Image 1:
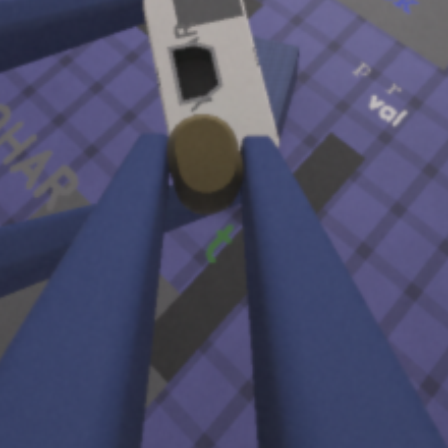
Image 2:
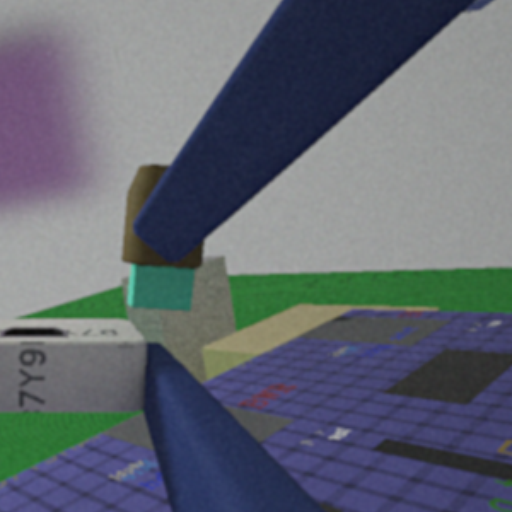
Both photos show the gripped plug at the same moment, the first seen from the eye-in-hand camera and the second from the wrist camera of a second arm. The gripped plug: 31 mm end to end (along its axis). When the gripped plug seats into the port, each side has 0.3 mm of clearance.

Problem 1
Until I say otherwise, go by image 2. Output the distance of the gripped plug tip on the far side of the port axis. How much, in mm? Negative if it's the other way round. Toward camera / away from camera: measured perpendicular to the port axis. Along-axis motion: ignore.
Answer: 0
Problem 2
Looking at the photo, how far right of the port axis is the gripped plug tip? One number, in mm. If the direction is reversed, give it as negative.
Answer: 28
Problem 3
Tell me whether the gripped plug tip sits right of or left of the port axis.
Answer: right
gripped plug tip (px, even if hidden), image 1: [204, 178]
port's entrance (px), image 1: [195, 71]
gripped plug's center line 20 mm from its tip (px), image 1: [204, 164]
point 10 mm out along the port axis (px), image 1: [193, 56]
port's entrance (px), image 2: [33, 332]
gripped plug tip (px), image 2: [156, 306]
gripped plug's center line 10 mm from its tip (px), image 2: [161, 263]
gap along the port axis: 7 mm
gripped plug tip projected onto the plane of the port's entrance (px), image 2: [156, 335]
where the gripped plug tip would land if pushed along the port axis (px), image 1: [205, 183]
